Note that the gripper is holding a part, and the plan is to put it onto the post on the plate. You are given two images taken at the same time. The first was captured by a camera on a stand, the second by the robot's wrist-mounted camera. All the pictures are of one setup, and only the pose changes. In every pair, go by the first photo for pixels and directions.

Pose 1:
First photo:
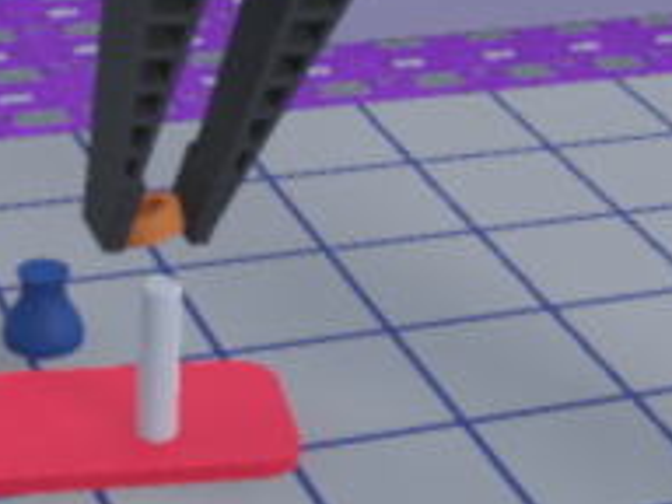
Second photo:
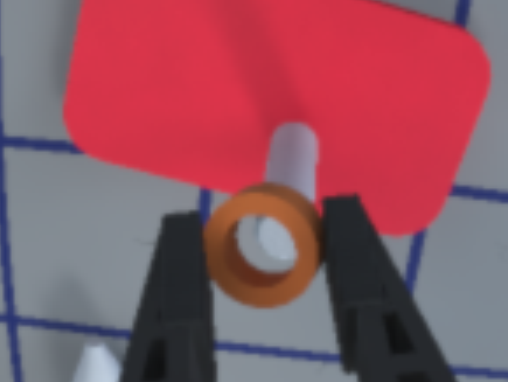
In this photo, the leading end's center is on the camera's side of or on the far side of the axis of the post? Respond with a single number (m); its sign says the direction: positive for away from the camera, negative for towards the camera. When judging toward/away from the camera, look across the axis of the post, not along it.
0.0052
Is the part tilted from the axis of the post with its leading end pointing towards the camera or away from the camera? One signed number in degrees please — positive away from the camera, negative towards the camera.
-6
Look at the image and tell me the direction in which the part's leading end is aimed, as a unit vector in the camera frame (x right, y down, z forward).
[0.19, 0.90, 0.40]

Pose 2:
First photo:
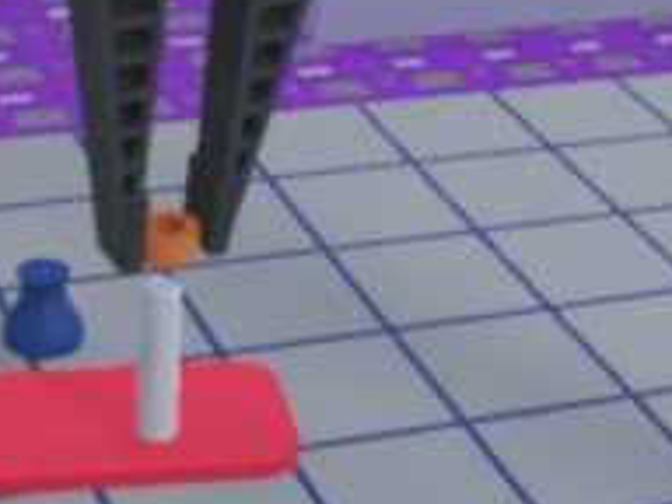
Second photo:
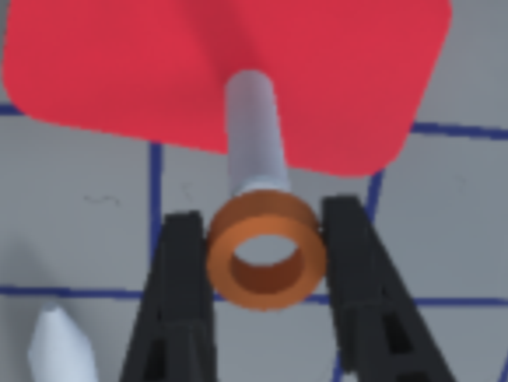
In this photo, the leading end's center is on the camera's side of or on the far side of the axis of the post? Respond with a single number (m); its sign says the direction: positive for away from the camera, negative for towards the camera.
0.0000
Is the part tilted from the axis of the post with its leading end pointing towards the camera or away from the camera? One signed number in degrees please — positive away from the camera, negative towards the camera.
0
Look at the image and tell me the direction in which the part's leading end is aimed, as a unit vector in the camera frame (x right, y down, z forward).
[-0.07, 0.88, 0.48]

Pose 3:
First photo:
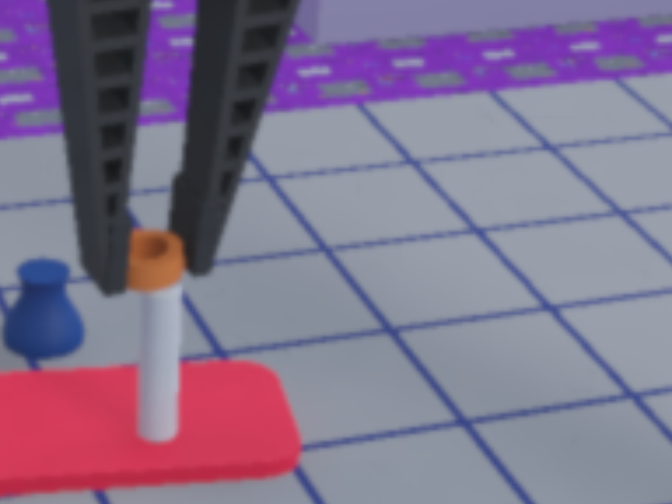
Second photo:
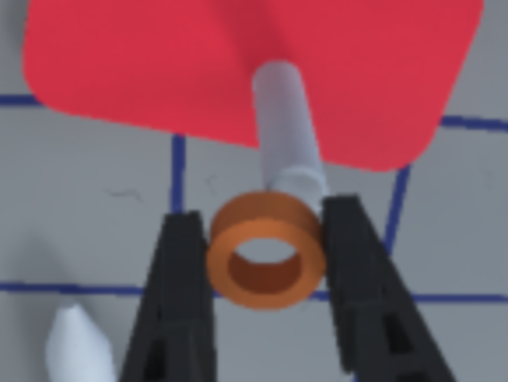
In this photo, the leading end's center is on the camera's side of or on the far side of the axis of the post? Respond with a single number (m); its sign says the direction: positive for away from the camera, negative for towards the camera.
-0.0055
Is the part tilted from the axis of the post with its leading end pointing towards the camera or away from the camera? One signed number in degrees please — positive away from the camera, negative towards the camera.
4
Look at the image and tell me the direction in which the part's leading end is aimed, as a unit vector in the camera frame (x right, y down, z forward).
[-0.02, 0.84, 0.55]

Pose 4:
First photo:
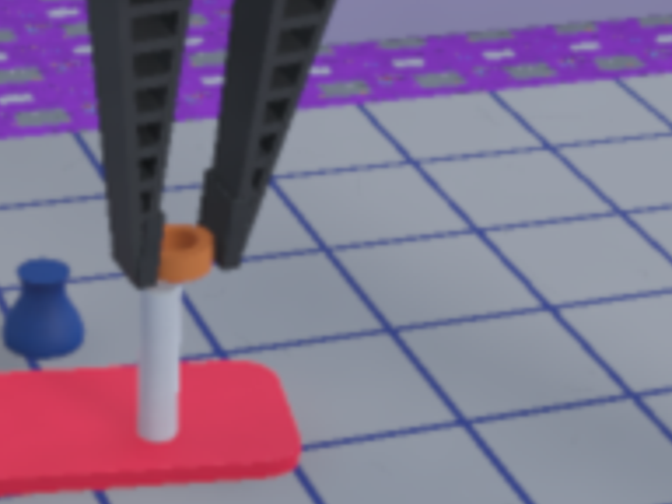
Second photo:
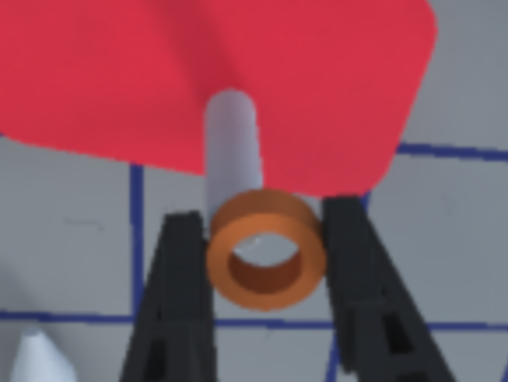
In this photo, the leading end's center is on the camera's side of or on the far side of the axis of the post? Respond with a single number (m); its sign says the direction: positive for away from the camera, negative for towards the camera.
0.0026
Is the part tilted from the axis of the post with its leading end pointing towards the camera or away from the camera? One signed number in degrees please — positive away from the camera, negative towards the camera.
1
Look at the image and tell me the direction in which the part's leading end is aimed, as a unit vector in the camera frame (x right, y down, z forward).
[-0.02, 0.87, 0.50]

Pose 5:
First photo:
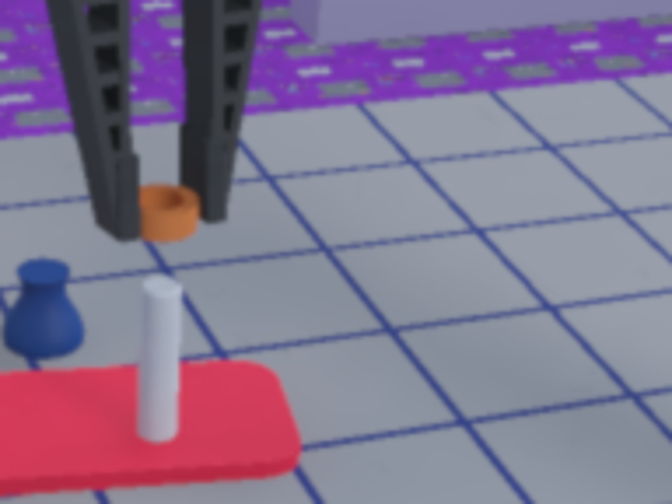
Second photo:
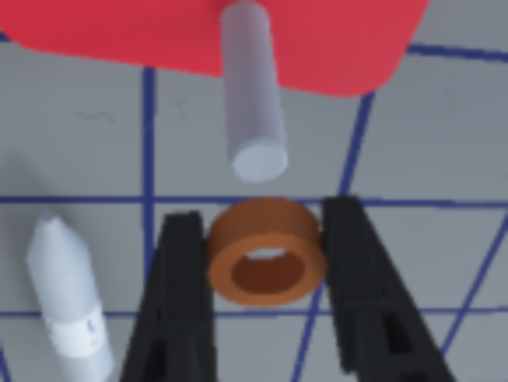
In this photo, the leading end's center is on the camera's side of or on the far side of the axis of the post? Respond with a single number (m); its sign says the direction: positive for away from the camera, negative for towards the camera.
0.0002
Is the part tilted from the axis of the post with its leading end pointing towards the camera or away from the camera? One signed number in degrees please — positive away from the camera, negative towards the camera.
0
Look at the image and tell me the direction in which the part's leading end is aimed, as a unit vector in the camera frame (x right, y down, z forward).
[-0.07, 0.88, 0.48]
